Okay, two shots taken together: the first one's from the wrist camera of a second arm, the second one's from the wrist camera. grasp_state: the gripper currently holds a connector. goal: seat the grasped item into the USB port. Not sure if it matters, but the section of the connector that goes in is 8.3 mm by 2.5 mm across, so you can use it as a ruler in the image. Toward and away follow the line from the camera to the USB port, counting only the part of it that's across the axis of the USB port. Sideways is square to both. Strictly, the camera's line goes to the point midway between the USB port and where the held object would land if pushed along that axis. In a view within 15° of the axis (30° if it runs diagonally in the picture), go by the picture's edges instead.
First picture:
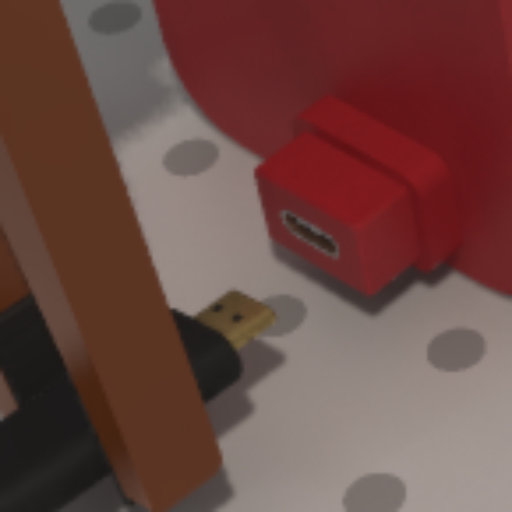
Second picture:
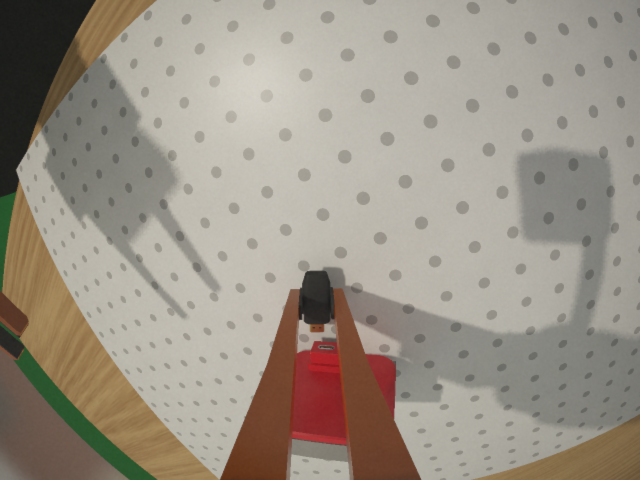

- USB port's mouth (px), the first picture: (310, 233)
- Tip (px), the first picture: (255, 304)
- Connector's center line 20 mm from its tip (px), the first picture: (106, 410)
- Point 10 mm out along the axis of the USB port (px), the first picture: (244, 284)
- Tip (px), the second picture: (317, 331)
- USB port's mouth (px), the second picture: (326, 347)
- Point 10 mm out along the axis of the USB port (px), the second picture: (325, 333)
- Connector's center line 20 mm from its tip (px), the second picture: (316, 301)
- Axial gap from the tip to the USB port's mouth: 12.2 mm
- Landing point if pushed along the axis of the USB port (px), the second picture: (318, 348)
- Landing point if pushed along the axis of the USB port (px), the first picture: (336, 242)

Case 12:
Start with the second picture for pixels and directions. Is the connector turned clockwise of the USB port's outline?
No.

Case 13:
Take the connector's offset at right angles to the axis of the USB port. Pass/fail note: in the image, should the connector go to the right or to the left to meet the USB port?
To the right

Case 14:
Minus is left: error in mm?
-4.7 mm

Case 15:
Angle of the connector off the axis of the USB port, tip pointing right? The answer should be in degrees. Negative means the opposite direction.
-3
